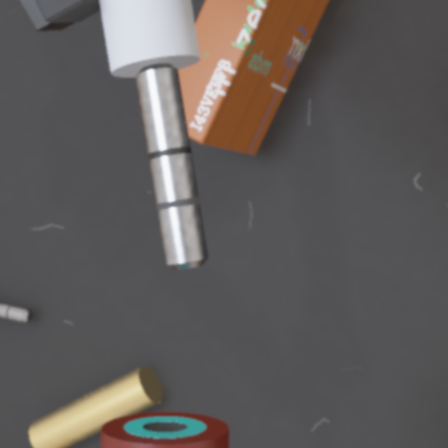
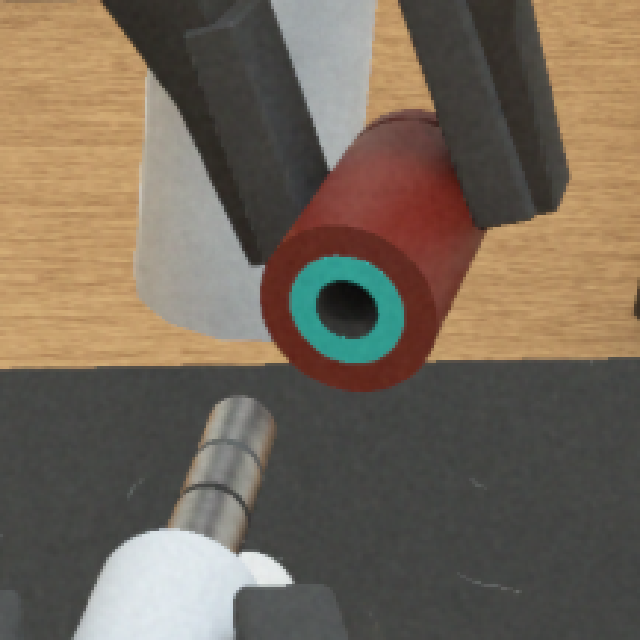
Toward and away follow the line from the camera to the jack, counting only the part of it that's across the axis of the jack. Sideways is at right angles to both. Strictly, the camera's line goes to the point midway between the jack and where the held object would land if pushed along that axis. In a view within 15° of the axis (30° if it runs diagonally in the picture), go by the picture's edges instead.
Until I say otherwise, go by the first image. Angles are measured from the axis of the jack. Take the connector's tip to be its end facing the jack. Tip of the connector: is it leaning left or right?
Right.
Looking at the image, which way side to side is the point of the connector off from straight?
Right
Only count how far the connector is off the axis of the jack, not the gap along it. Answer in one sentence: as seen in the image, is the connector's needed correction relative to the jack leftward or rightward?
Its needed correction is leftward.
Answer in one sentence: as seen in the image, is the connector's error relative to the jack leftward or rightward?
Its error is rightward.
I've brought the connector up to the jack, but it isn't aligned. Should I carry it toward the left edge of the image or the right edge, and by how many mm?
The left edge, 3.5 mm
